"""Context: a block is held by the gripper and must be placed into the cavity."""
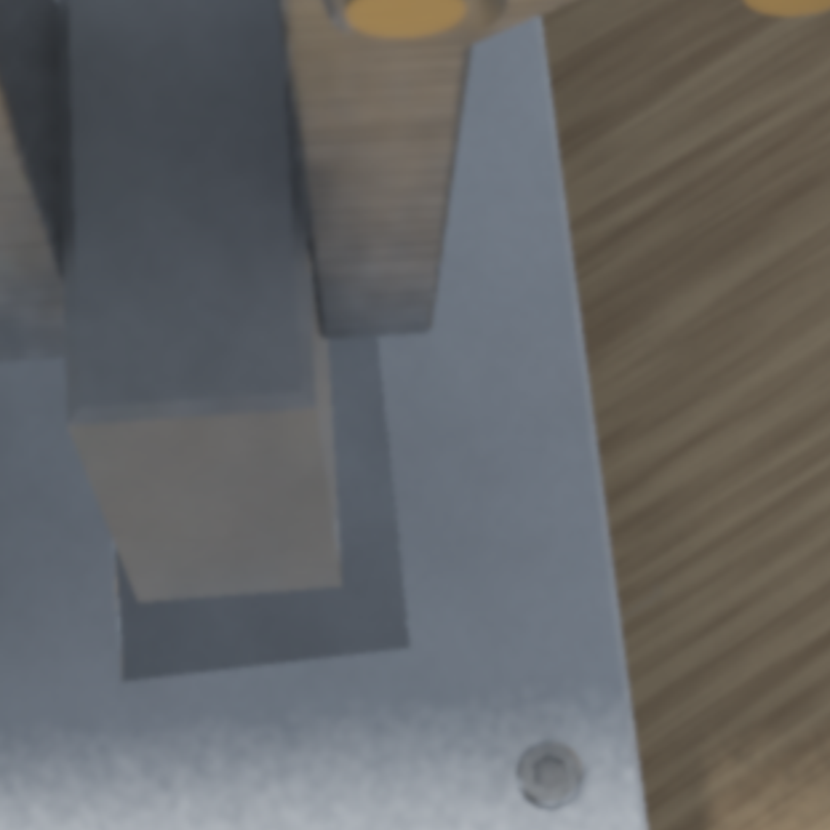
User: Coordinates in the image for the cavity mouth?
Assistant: (241,371)
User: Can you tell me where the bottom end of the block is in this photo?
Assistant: (229,335)
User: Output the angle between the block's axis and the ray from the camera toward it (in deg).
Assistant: 20.1
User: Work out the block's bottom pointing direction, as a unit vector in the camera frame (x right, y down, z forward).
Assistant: [-0.09, 0.36, 0.93]
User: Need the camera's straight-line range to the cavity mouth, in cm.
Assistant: 18.7 cm
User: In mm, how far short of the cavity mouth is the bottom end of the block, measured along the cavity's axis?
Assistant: 11 mm
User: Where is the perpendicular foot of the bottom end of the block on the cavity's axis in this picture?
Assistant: (228,309)
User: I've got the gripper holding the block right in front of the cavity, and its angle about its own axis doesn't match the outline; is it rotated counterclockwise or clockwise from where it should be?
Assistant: It's rotated 2.1° clockwise from where it should be.
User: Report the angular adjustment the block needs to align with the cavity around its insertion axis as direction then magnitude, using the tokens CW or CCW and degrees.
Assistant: CCW 2.1
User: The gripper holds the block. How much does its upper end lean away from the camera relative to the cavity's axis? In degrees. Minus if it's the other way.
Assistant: 0.0
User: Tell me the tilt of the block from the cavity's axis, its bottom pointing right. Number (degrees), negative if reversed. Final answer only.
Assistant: 0.0
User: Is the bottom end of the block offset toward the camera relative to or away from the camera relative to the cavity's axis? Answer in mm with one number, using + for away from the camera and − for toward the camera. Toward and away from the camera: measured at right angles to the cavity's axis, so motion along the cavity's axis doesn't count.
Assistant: -2
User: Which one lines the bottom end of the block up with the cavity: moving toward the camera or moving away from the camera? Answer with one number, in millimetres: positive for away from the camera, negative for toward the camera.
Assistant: 2
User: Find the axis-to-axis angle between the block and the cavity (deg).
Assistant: 0.0
